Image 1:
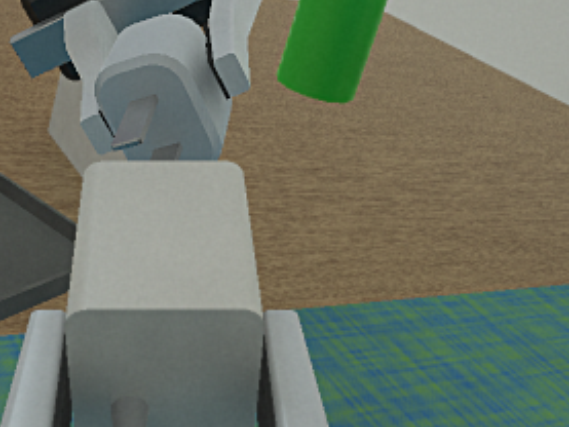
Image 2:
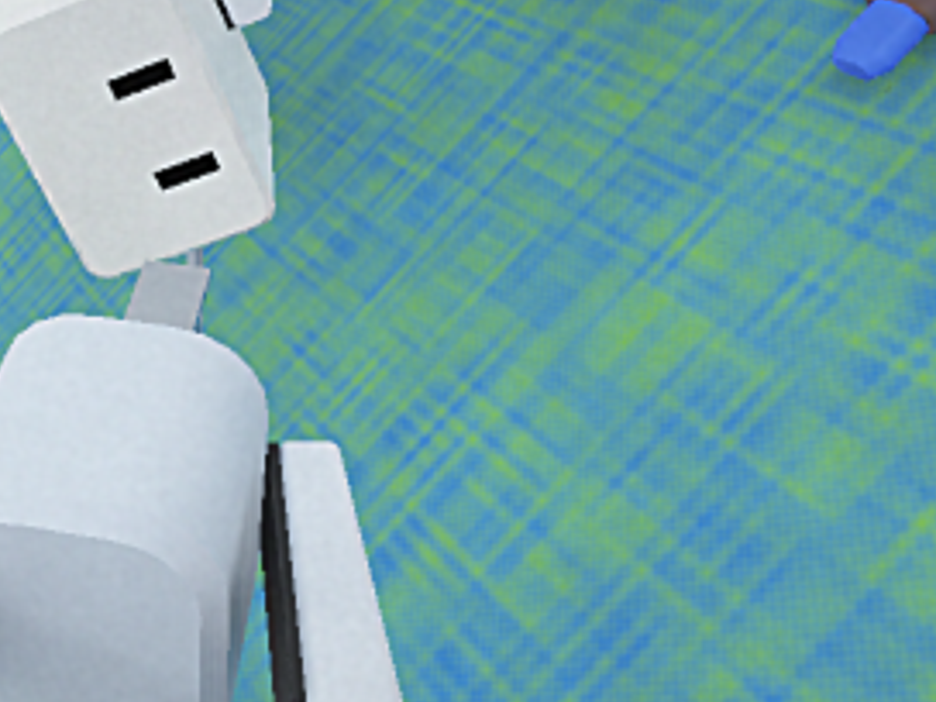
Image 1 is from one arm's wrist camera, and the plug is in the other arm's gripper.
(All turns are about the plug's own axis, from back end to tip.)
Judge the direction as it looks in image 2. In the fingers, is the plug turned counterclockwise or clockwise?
Counterclockwise

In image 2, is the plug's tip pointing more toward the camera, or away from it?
Away
